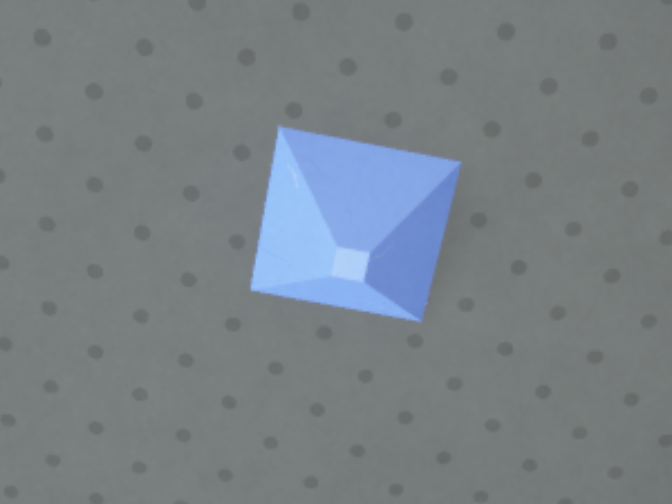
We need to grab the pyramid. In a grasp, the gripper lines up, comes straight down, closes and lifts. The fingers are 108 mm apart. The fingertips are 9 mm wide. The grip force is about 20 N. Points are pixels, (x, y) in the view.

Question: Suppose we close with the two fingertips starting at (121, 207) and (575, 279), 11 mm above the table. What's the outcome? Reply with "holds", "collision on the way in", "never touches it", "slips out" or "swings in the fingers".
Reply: slips out
